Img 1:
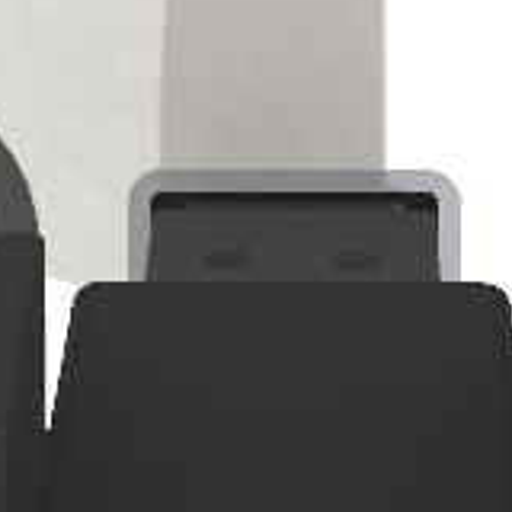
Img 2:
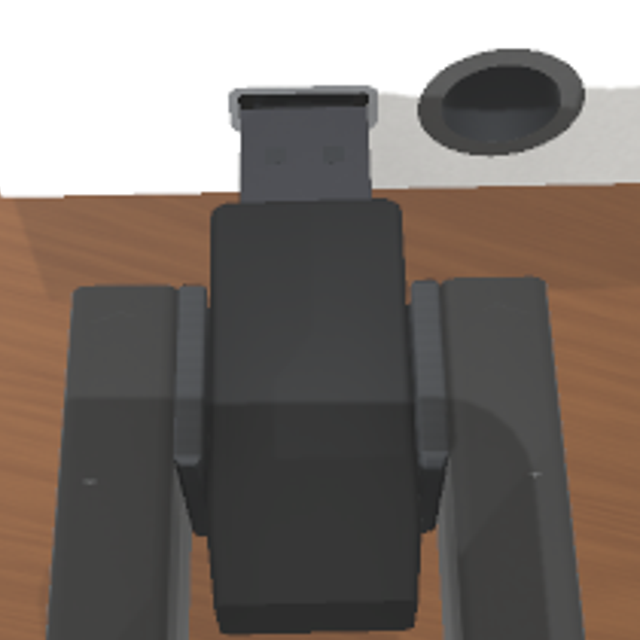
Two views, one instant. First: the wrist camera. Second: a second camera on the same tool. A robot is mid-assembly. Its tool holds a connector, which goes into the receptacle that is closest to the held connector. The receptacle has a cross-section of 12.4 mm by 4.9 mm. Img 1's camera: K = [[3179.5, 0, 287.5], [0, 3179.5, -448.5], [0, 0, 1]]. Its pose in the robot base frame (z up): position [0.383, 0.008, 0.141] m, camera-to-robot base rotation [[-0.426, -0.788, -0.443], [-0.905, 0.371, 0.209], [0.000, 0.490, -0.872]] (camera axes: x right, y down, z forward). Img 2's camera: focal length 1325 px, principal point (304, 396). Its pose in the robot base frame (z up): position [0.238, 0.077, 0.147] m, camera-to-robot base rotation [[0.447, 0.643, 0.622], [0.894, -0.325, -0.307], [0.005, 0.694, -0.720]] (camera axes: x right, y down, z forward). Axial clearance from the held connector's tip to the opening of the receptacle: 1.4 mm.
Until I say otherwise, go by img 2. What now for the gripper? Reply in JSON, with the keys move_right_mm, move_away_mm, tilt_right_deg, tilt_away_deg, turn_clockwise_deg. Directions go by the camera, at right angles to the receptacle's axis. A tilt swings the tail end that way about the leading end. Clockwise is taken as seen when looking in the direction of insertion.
{"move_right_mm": 0.0, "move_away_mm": 0.0, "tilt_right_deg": 0, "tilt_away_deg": 0, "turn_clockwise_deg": 0}
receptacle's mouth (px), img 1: (294, 244)
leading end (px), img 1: (293, 258)
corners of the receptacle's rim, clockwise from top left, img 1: (150, 191), (438, 191), (437, 298), (151, 298)
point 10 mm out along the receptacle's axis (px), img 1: (294, 341)
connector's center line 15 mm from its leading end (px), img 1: (291, 413)
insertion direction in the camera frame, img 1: [0.00, -0.17, 0.98]
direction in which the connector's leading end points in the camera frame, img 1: [0.01, -0.17, 0.98]
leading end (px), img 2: (304, 121)
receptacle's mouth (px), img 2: (303, 109)
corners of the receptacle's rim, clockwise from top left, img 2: (237, 94), (368, 91), (367, 124), (240, 127)
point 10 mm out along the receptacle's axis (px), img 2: (304, 195)
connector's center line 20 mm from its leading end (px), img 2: (308, 301)
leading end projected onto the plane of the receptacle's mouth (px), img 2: (303, 109)
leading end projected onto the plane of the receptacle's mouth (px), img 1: (293, 245)
